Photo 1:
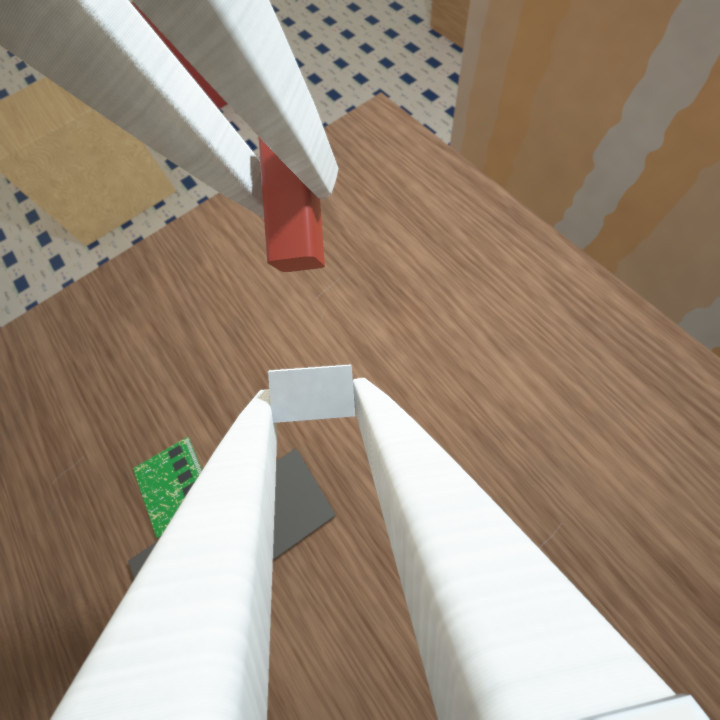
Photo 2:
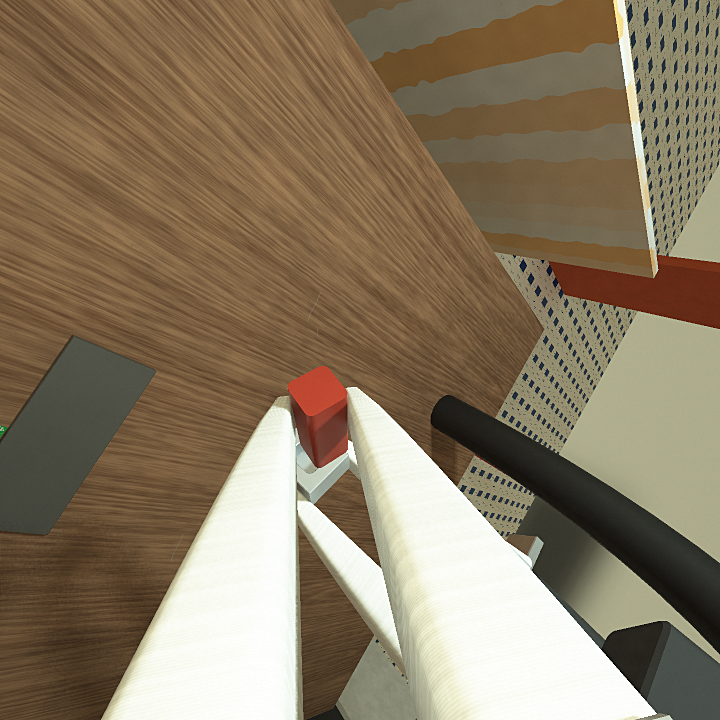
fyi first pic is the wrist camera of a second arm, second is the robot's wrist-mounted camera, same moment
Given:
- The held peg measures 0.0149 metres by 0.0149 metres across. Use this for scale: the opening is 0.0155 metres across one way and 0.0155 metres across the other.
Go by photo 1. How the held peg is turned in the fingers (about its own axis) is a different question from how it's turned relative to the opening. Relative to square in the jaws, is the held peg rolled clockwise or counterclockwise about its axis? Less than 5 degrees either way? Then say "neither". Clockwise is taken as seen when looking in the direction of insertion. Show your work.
Across its tip, its midline runs from (274, 267) to (320, 261)
Square in the fingers, that would run from (280, 269) to (315, 259)
So it's rolled about 25° counterclockwise
Final answer: Counterclockwise

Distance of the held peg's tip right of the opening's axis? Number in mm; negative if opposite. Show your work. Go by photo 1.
Tip at (297, 264), opening at (316, 367)
Gap along the axis ≈ 31.8 mm
Pushed straight in, it lands at (304, 368)
Its miss has a component of 11.7 px left
Scale that way ≈ 3.1 px/mm
Offset = 11.7 / 3.1 = 3.8 mm
Final answer: -3.8

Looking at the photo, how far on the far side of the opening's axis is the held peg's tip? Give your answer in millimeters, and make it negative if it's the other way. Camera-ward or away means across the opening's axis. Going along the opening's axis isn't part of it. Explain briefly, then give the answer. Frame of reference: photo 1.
Photo 1: tip at (297, 264), opening at (316, 367)
Photo 2: tip at (323, 444), opening at (310, 452)
Let g be the gap along the axis, d the offset away from photo 1's camera, and s the offset to the right in photo 1
s ≈ -3.8 mm
In photo 1 it looks 31.9 mm out along the axis: 1.0 g = 31.9
In photo 2 it looks 1.8 mm out along the axis: 0.43 g + 0.71 d + 0.56 s = 1.8
Solving: g = 31.9 mm, d = -13.8 mm
Final answer: -13.8

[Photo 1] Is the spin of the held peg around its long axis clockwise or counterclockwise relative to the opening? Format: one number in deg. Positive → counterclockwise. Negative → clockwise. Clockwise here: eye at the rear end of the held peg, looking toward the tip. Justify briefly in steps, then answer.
Across its tip, its midline runs from (274, 267) to (320, 261)
Matched to the opening, that would run from (272, 266) to (321, 263)
So it's rolled about 13° clockwise
Final answer: -13
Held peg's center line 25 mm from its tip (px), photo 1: (291, 184)
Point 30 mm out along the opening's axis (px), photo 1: (309, 280)
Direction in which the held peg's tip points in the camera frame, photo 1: [0.07, 1.00, -0.01]
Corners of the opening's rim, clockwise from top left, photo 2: (287, 453), (311, 431), (333, 452), (309, 475)
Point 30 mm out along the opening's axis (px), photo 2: (304, 421)
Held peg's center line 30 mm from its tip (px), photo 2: (319, 404)
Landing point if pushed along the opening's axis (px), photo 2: (327, 476)
